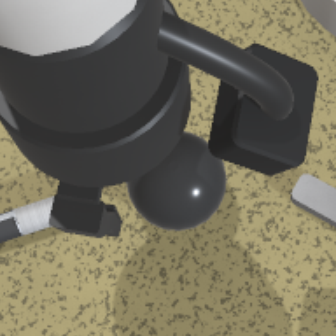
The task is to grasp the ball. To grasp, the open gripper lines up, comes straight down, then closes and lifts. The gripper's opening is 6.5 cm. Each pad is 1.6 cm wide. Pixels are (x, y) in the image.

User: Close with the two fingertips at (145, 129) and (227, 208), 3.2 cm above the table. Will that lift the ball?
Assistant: Yes.
